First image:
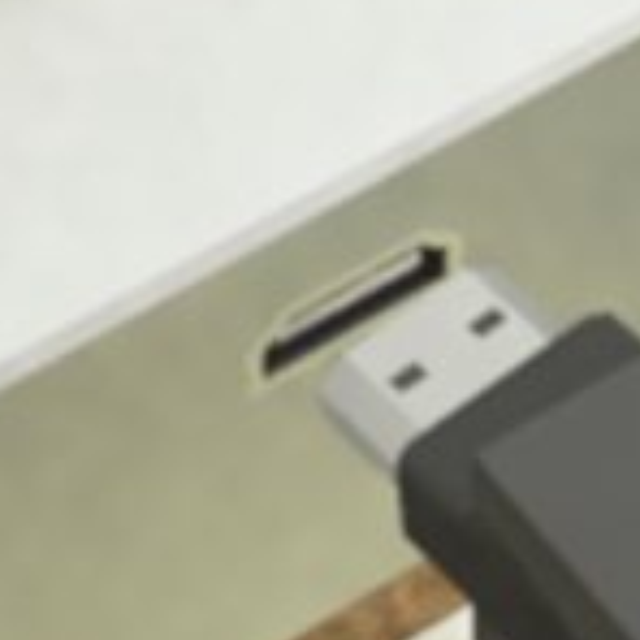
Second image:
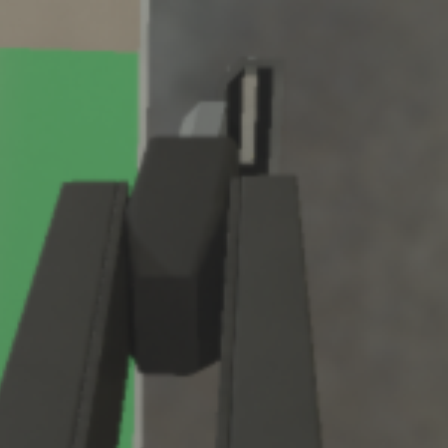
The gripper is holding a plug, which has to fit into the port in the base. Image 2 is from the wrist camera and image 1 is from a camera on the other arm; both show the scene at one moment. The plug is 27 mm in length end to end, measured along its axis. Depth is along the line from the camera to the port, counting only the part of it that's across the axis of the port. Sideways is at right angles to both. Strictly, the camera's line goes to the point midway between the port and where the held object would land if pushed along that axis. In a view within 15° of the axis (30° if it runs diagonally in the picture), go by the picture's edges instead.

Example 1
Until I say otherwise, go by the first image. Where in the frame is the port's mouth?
(355, 304)

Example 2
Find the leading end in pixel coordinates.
(404, 330)

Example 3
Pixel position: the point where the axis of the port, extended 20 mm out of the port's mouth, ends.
(550, 518)

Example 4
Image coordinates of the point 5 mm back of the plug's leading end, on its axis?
(457, 379)

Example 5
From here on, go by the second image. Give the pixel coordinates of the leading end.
(206, 159)

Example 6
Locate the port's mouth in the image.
(248, 124)

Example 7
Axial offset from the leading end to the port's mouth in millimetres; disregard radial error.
6 mm

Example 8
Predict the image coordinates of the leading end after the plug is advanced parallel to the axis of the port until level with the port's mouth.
(210, 127)

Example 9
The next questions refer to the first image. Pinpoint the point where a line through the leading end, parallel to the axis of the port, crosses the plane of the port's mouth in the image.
(347, 268)

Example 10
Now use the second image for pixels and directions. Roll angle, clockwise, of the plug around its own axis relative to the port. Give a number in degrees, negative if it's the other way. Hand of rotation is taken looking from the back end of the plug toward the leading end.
-3

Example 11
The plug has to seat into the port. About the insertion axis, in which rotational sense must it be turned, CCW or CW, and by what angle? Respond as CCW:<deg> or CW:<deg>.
CW:3

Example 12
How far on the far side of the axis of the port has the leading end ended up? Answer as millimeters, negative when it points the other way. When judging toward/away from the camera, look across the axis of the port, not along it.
1

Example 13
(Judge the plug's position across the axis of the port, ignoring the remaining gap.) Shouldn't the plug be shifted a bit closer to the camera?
Yes

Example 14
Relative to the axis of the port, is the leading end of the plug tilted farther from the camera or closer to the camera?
Farther

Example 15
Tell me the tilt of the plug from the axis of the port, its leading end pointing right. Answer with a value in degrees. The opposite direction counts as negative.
3
